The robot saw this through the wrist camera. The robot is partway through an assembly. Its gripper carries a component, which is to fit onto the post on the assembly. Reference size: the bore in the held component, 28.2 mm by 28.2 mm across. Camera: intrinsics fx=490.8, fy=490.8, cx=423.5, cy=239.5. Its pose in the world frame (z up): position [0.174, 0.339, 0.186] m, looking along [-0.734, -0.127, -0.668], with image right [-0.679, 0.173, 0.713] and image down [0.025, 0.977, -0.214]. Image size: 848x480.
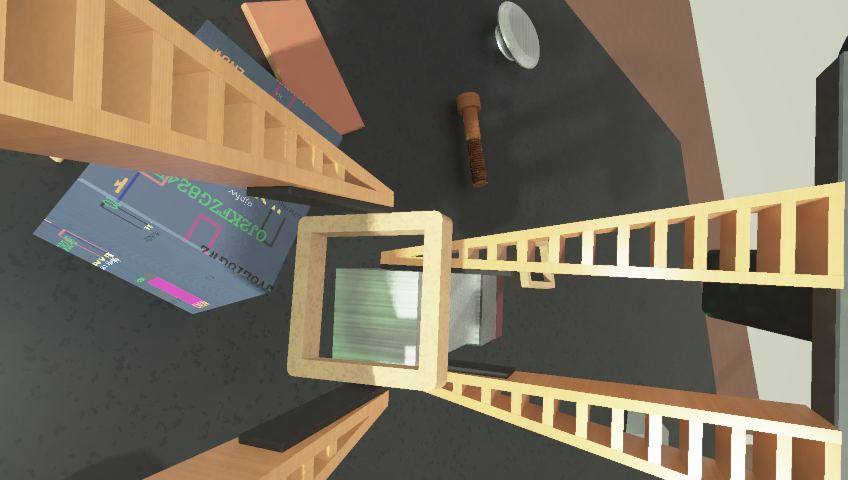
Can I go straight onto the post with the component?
Not yet. Swing the component's tail end 6 degrees toward the bottom of the picture, pivoting on its leading end. Move the component 4 mm toward the bottom of the picture and 7 mm further from the camera. Then push it straight on.

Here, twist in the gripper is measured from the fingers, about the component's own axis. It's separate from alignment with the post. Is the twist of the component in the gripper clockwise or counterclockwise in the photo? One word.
counterclockwise

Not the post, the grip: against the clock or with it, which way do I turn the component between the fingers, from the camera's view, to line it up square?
with

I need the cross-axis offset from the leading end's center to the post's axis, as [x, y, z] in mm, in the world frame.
[2.6, 4.2, -6.7]

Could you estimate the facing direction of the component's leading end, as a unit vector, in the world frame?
[-0.93, 0.10, -0.36]

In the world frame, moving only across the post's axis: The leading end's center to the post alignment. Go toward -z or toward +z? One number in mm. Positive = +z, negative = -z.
-7

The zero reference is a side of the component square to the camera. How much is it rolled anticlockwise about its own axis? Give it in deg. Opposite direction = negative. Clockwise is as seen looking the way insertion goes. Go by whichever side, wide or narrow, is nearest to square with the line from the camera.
3

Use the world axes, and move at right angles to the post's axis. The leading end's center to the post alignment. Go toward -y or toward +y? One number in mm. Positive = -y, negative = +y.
-4

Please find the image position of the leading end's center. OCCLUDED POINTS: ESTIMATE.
(375, 297)

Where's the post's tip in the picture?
(374, 316)

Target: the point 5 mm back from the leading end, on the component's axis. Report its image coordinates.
(364, 296)

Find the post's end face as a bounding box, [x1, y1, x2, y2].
[332, 268, 418, 368]

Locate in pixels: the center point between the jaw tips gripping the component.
(373, 297)

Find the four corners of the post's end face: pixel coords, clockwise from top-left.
(336, 268), (418, 272), (414, 368), (332, 358)

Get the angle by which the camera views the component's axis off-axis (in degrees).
29 degrees

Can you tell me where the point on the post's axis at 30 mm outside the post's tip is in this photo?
(301, 330)

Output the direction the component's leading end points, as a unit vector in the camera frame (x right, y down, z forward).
[0.40, 0.15, 0.91]

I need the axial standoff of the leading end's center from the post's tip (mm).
11 mm

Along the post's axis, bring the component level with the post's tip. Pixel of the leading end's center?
(396, 295)
